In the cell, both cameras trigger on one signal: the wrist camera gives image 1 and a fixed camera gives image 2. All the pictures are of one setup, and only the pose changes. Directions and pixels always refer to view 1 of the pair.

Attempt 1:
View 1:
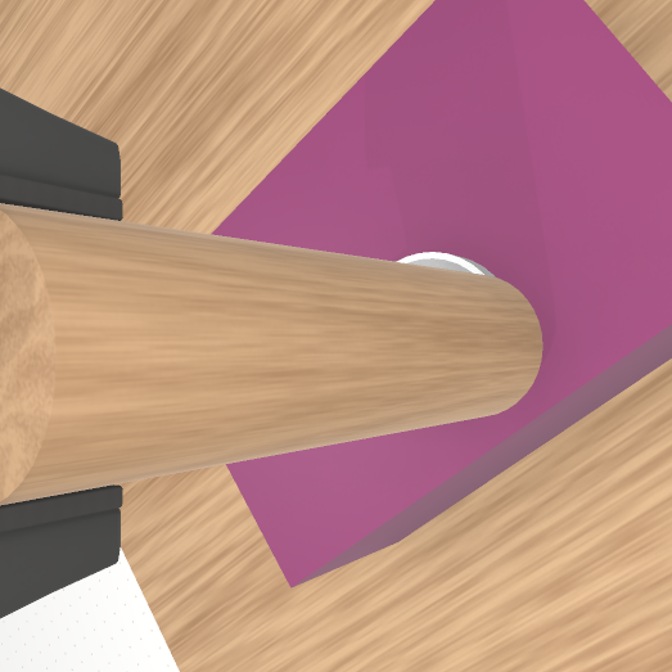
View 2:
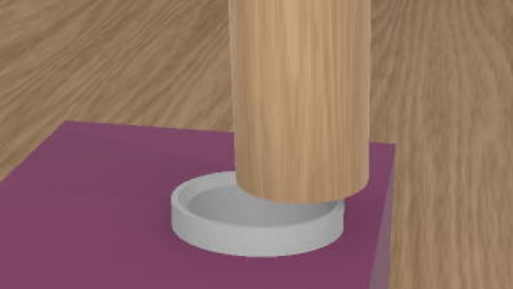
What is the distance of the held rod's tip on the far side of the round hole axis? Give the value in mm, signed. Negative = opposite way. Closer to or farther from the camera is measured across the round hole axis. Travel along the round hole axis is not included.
-12

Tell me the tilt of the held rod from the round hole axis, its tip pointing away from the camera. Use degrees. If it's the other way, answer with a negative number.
-4
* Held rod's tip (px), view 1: [475, 345]
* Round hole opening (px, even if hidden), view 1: [427, 338]
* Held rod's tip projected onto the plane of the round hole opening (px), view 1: [479, 345]

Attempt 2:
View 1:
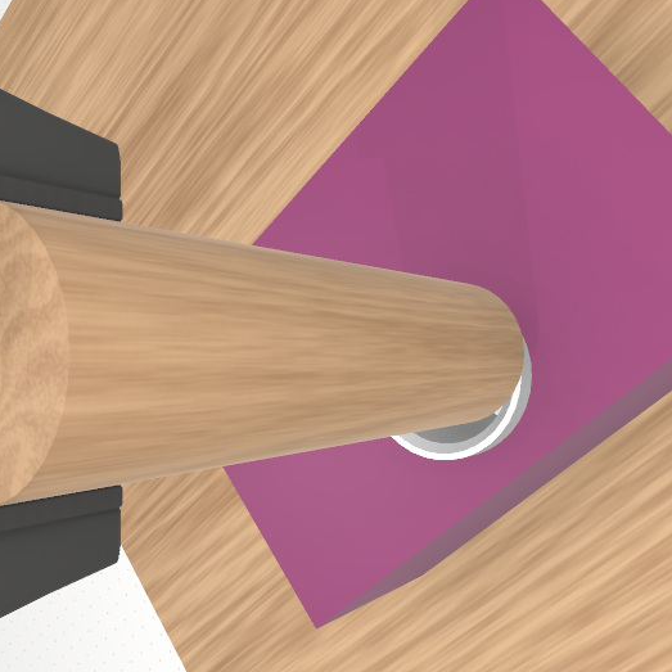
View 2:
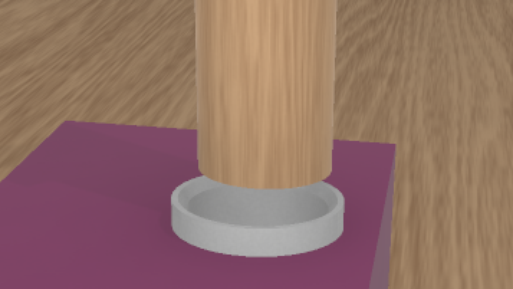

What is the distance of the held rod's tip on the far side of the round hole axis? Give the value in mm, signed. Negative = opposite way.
-6

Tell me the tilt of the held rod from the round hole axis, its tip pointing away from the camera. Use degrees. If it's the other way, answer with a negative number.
0
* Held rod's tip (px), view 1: [457, 353]
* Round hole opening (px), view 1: [439, 374]
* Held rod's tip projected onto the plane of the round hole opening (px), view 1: [465, 353]

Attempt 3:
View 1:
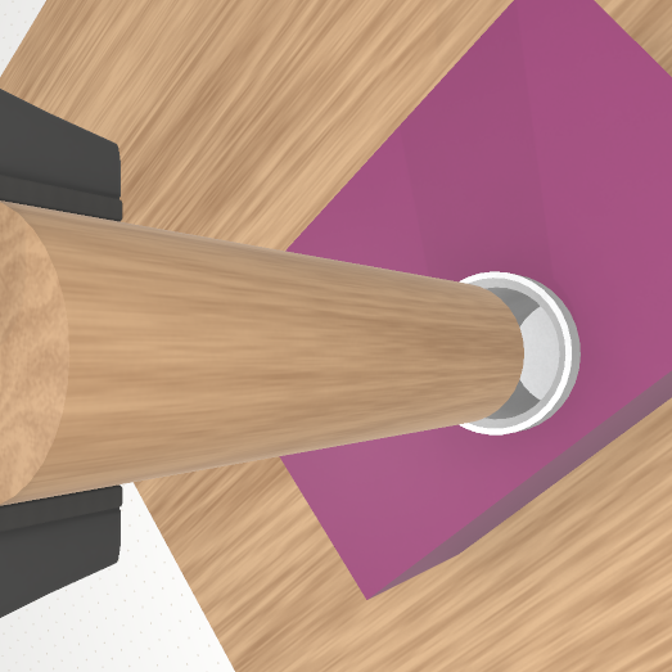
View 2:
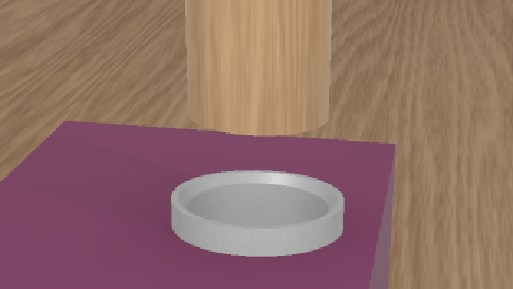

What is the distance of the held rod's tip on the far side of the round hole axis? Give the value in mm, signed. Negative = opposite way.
0

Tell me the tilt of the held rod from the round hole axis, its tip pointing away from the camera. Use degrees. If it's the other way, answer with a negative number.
0
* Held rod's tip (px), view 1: [457, 353]
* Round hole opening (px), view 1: [491, 353]
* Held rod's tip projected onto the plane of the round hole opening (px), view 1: [491, 353]

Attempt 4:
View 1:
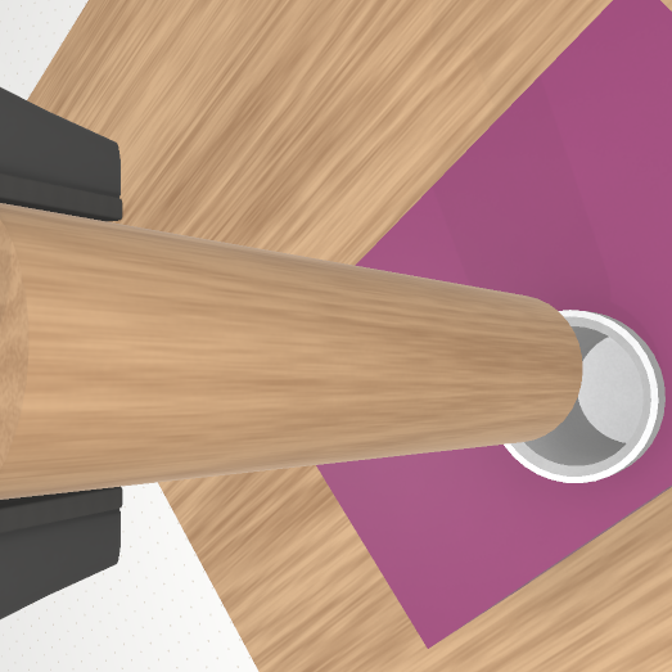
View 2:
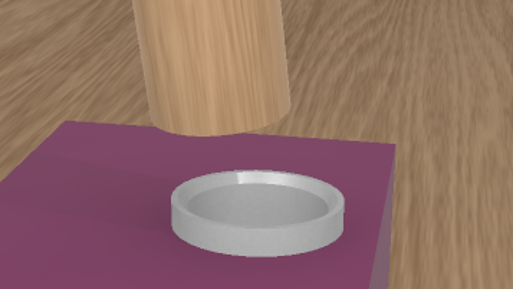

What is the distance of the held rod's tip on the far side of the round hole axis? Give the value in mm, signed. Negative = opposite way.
4

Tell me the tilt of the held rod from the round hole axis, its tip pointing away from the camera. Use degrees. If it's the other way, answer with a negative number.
-7
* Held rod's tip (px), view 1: [513, 368]
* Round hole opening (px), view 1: [568, 396]
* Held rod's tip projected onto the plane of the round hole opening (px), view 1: [545, 367]

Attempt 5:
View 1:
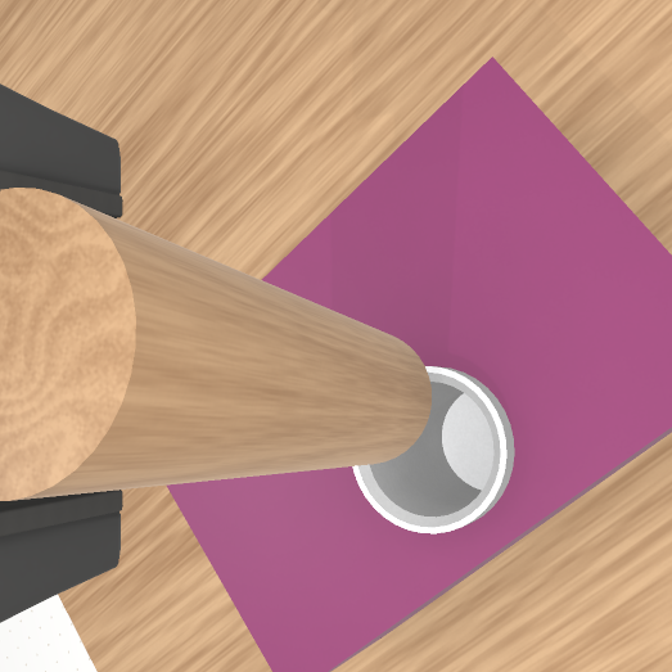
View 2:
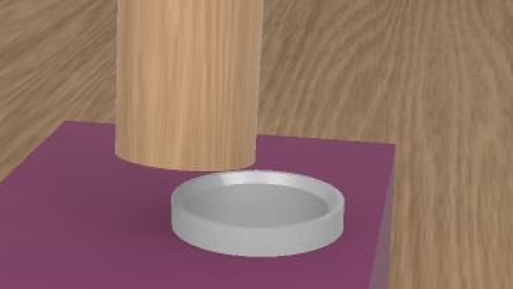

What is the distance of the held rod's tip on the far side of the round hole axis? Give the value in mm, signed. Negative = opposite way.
9

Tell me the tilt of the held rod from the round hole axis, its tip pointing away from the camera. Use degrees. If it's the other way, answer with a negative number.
7
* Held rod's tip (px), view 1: [367, 397]
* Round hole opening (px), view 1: [425, 449]
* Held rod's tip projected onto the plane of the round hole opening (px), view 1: [382, 397]

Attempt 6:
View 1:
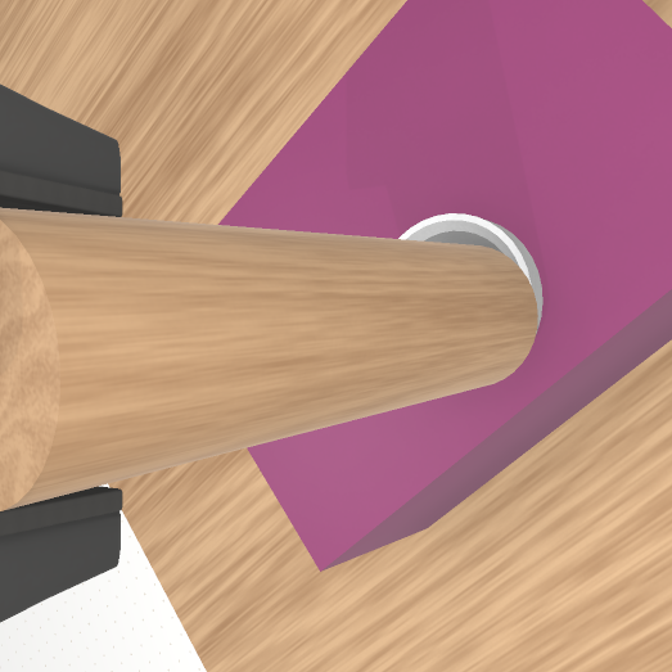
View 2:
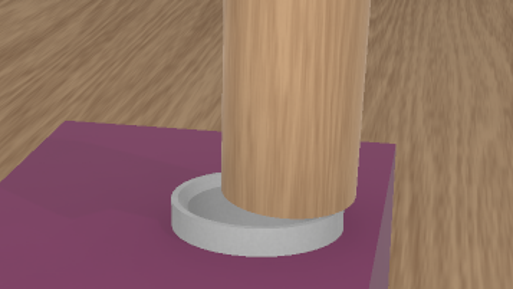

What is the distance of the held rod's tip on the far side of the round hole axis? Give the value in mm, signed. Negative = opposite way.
-6

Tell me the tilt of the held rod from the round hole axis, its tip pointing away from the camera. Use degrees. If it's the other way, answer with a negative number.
-1
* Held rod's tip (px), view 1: [470, 316]
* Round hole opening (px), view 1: [447, 301]
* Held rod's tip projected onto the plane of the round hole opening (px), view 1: [473, 316]
